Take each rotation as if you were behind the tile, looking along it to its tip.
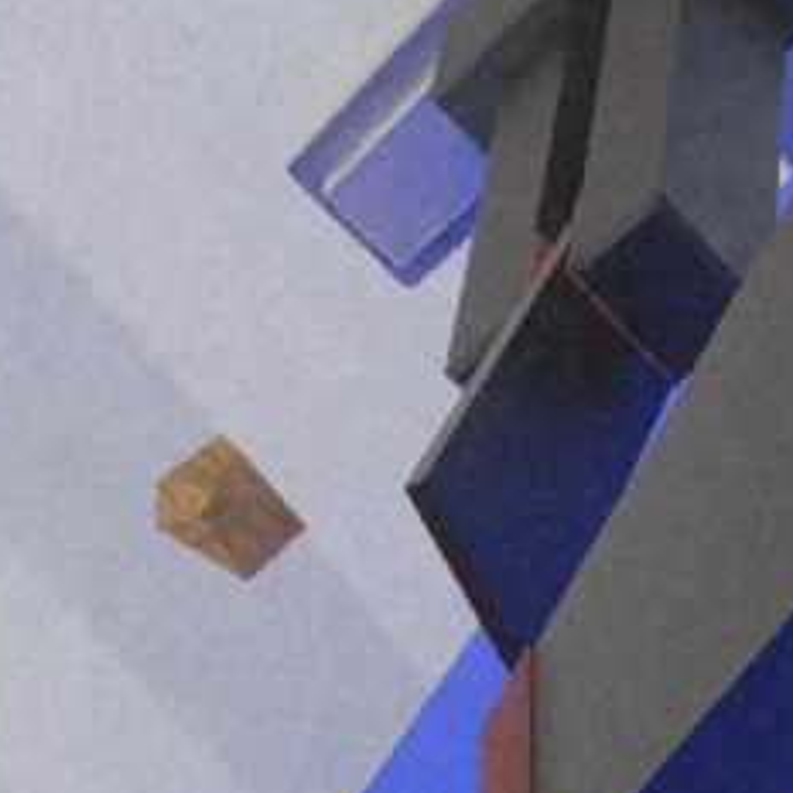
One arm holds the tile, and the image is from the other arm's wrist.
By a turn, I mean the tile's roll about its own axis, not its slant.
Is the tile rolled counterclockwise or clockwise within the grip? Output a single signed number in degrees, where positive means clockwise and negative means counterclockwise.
-11.6
